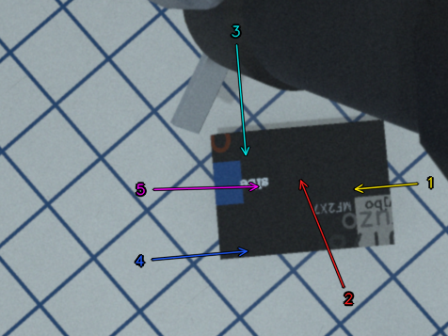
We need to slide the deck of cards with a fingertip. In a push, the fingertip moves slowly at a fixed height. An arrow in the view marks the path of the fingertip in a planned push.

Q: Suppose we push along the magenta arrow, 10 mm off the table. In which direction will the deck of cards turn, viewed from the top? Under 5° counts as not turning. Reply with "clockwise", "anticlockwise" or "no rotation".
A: no rotation
